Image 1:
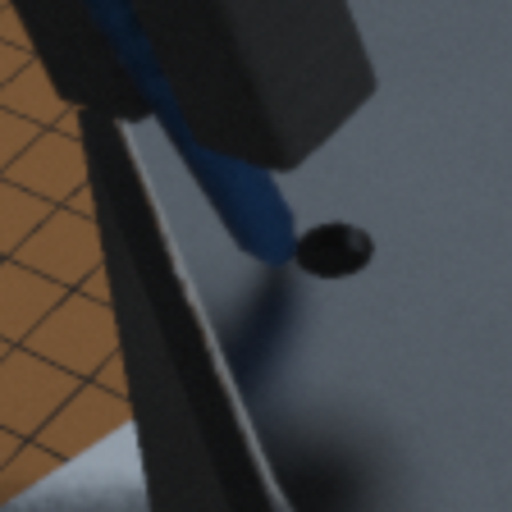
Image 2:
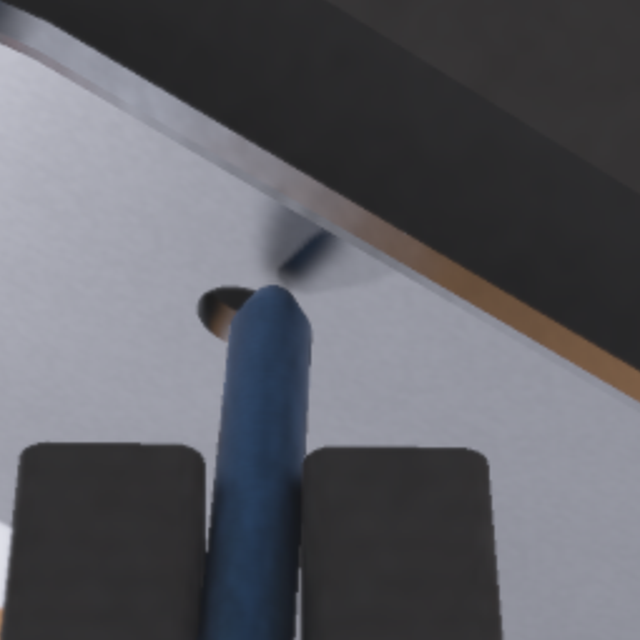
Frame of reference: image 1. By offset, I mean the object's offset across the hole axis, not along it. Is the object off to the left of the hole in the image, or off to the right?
It's off to the left.

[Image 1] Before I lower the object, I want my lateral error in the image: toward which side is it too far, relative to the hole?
The left.

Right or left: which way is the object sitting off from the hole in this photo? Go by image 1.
left

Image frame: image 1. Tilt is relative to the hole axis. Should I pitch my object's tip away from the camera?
No.

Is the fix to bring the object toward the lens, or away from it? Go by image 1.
Away from the lens, 1.0 mm.

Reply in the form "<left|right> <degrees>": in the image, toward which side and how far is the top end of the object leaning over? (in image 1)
left 18
